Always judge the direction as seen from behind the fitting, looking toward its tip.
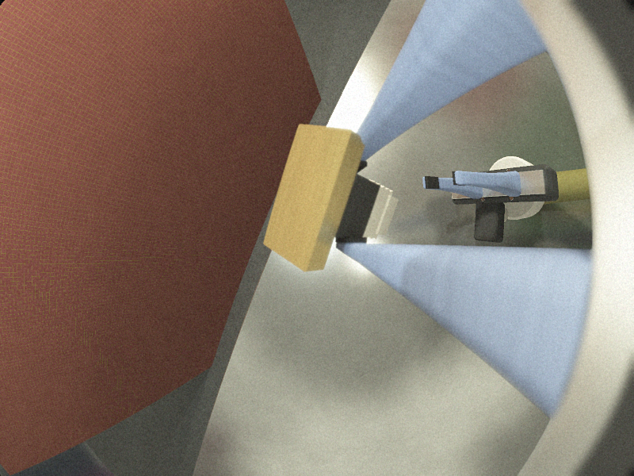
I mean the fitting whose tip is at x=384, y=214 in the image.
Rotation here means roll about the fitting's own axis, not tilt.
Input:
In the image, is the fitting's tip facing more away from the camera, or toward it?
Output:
Away
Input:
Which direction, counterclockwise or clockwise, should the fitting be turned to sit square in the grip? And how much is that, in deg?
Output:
21° counterclockwise
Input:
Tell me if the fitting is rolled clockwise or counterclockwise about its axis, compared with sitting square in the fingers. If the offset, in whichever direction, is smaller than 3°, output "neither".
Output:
Clockwise
